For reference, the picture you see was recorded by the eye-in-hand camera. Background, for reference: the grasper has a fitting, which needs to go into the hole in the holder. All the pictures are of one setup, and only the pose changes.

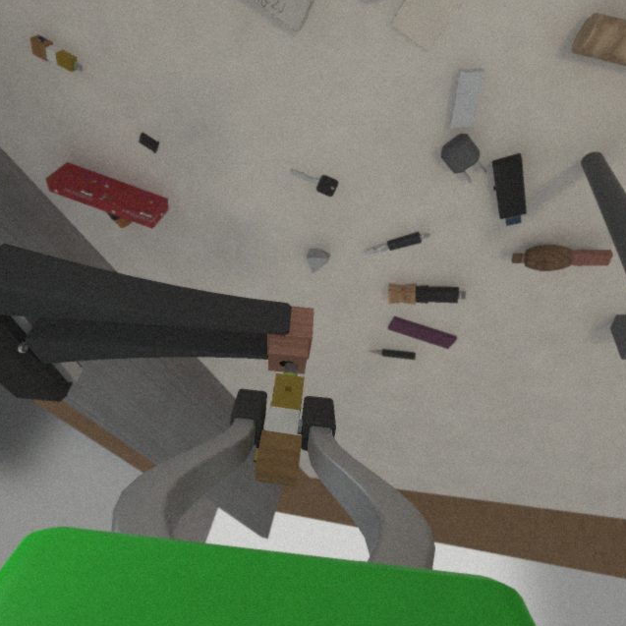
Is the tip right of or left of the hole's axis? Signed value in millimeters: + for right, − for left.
1.9
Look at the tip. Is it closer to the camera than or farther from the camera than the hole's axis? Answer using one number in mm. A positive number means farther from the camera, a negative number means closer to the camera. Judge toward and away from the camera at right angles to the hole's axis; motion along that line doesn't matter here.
0.1
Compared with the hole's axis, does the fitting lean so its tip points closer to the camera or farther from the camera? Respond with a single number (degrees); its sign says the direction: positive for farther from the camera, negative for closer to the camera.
1
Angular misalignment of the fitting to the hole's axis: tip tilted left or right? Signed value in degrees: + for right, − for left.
2
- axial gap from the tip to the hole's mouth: 0.3 mm

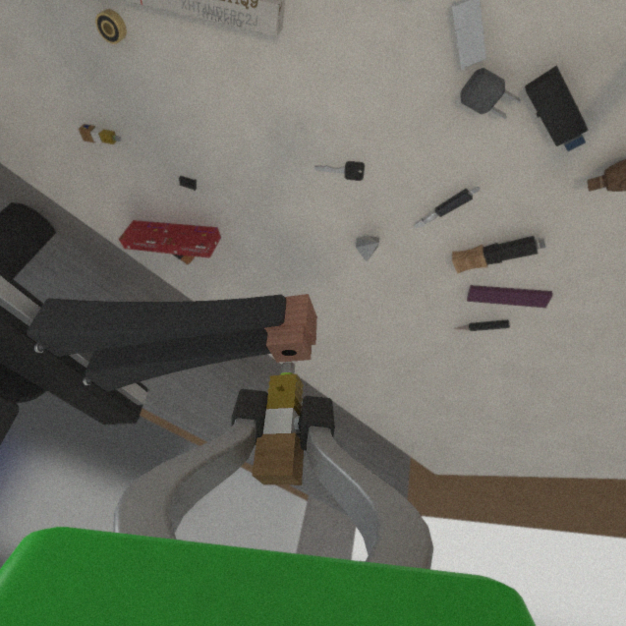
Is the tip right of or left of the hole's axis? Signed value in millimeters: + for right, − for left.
0.2
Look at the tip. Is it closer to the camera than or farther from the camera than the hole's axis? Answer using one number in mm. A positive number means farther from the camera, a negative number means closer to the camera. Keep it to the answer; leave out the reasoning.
-0.1
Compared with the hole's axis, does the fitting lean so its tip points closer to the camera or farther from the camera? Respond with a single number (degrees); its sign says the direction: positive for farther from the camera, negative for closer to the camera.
0
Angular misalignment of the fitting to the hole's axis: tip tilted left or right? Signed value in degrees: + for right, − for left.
0
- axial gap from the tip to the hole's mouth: 5.5 mm

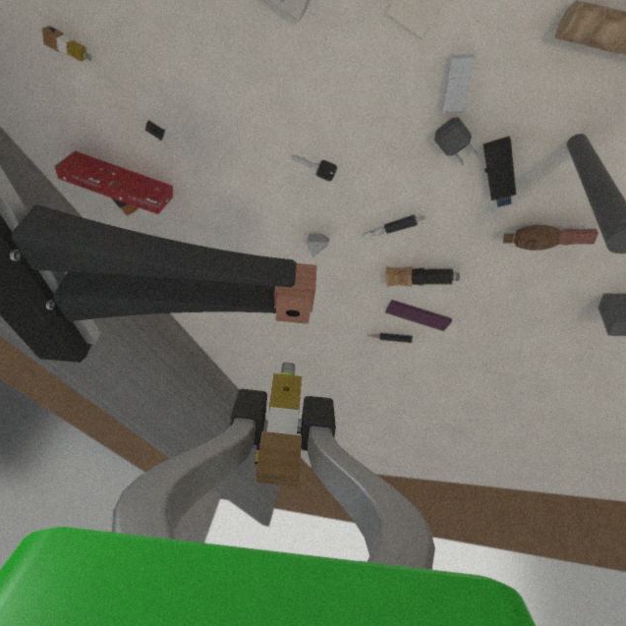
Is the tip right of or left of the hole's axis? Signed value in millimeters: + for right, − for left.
0.3
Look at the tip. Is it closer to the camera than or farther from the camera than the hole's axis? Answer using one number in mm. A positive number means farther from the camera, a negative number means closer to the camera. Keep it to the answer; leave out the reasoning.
0.0
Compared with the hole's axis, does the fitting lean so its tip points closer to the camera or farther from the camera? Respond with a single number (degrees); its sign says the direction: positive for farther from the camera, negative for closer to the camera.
0
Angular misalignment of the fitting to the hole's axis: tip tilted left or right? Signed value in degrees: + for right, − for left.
0
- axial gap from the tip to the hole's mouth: 26.6 mm
